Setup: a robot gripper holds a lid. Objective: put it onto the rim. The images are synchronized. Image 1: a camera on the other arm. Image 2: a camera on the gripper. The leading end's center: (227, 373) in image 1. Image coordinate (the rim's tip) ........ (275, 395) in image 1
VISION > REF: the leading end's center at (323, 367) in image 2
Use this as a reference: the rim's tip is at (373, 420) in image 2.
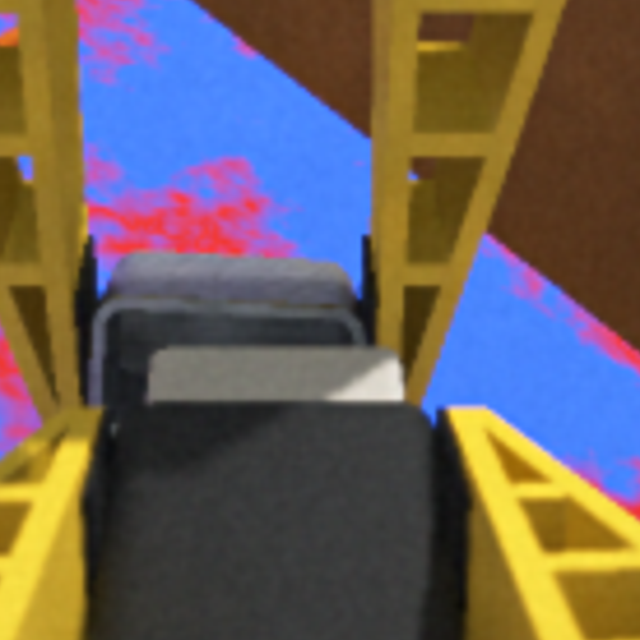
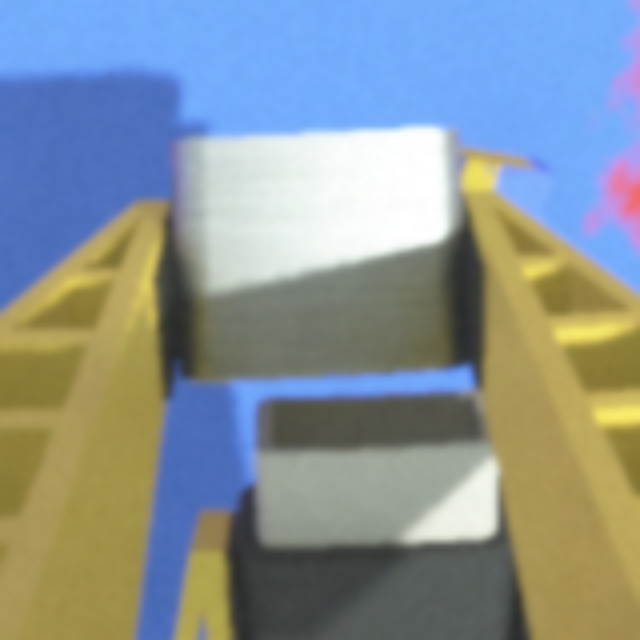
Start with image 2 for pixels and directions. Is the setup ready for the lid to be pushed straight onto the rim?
Not yet. Tilt the lid's tail end 20° to the near side, pivoting on its leading end. Twist it 3° clockwise, as seen from its tail end. Move the lid 5.6 mm right and 1.5 mm to the near side. Then push it straight on.
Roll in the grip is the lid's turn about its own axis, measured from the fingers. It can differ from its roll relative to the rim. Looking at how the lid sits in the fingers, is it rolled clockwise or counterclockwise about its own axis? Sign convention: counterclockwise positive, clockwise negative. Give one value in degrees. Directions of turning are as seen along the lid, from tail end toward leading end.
3
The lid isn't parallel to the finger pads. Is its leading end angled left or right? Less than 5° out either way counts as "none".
none
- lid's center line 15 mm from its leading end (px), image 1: (229, 341)
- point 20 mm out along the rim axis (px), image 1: (274, 299)
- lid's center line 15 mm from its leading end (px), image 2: (317, 236)
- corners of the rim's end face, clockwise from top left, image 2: (255, 397), (485, 387), (500, 443), (252, 454)
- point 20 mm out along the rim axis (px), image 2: (370, 264)
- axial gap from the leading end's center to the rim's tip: 6.5 mm
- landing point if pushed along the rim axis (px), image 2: (325, 415)
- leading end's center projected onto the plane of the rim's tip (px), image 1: (225, 406)
